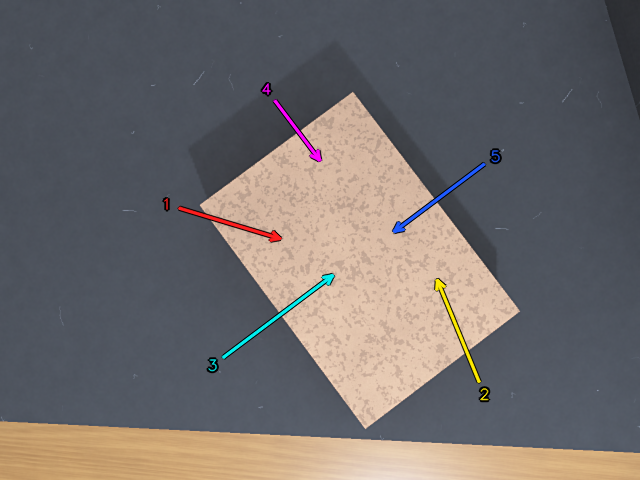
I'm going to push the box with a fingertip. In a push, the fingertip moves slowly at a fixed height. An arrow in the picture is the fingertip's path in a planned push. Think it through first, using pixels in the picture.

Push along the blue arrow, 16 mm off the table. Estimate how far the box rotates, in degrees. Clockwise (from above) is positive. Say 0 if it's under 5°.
Center of mass: (356, 259)
Path: (483, 164) to (394, 231)
The line of the push goes through the center of mass.
That leaves almost no lever to turn it.
Answer: 0
